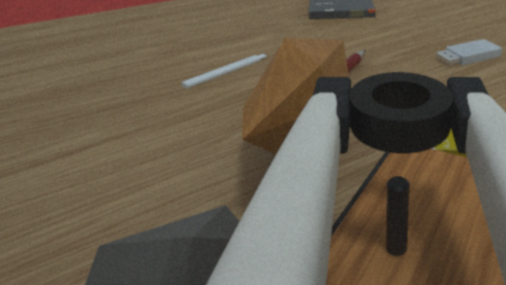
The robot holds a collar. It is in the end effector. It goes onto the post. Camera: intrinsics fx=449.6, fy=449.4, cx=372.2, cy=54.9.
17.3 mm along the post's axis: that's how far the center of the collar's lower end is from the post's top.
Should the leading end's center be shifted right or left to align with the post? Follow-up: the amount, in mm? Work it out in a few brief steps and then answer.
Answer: Leading end at (400, 124), post at (398, 181)
Gap along the axis ≈ 17.3 mm
Pushed straight on, it lands at (398, 172)
Its miss has a component of 0.1 px right
Scale that way ≈ 3.25 px/mm
Offset = 0.1 / 3.25 = 0.0 mm
Final answer: 0.0 mm
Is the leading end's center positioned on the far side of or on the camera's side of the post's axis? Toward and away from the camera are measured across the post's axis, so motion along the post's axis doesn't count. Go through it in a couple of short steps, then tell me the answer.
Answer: Leading end at (400, 124), post at (398, 181)
Gap along the axis ≈ 17.3 mm
Pushed straight on, it lands at (398, 172)
Its miss has a component of 9.4 px away from the camera
Scale that way ≈ 2.07 px/mm
Offset = 9.4 / 2.07 = 4.5 mm
Final answer: Far side
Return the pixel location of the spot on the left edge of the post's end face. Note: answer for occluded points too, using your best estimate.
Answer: (389, 181)
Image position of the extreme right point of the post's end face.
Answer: (406, 181)
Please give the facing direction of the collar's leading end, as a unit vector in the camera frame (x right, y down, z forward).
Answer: [0.00, 0.92, 0.39]
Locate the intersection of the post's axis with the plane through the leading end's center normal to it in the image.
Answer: (399, 132)
